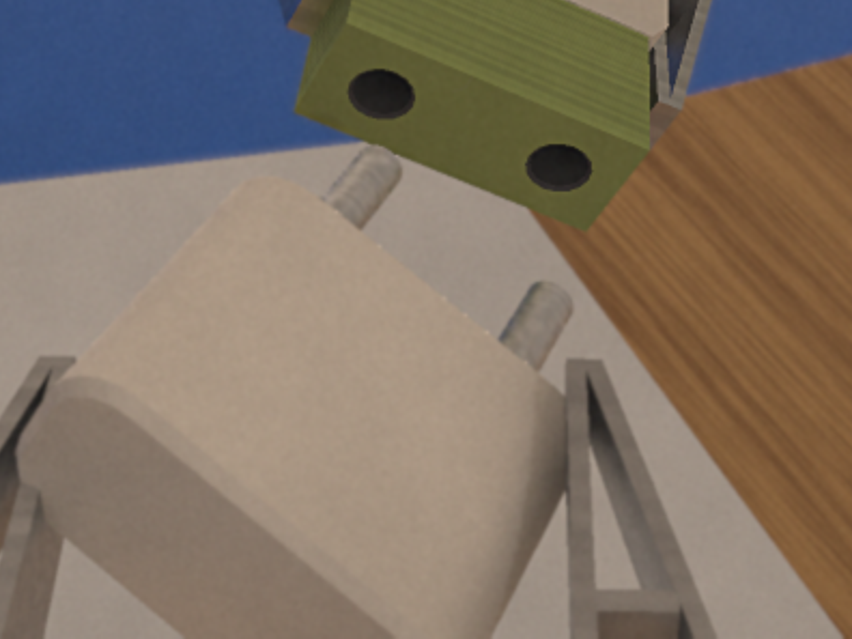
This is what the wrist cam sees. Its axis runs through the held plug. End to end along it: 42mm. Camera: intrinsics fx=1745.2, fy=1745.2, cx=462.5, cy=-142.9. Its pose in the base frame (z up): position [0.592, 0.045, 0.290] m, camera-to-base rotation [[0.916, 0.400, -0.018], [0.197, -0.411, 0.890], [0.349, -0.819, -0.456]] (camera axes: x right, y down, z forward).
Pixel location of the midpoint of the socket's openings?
(471, 131)

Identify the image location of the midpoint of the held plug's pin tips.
(467, 230)

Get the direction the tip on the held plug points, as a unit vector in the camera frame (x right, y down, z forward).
[0.40, -0.40, 0.82]

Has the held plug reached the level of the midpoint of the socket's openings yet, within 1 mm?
No

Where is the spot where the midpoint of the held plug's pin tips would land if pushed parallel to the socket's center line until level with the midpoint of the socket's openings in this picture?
(479, 115)

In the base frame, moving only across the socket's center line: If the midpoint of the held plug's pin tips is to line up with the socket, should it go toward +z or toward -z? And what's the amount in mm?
2.2 mm -z

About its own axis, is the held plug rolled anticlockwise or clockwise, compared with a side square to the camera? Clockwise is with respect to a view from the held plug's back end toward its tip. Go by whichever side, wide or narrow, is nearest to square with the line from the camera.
Clockwise

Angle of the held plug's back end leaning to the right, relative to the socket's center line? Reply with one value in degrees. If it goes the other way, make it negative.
-20

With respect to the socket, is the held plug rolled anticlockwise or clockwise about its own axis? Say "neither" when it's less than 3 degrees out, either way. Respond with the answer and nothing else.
neither

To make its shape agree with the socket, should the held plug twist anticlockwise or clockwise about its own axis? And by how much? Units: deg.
2 degrees anticlockwise

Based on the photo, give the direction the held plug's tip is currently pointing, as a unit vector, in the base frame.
[0.19, 0.98, 0.10]

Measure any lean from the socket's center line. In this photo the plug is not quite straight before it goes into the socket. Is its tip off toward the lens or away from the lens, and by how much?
Away from the lens, 7°

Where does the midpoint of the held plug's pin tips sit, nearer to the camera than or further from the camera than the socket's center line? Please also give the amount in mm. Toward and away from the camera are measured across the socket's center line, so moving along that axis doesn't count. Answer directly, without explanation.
2.2 mm nearer

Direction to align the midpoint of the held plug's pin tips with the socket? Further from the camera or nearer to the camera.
Further

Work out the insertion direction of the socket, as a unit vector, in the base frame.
[-0.17, 0.98, 0.12]

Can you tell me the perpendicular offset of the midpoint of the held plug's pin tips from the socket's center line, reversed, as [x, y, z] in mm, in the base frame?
[0.0, 0.3, -2.2]

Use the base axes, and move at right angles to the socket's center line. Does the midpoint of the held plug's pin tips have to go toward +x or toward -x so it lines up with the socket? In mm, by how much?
0.0 mm

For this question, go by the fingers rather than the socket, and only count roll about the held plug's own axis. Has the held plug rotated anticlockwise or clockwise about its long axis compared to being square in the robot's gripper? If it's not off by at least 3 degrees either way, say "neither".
Clockwise
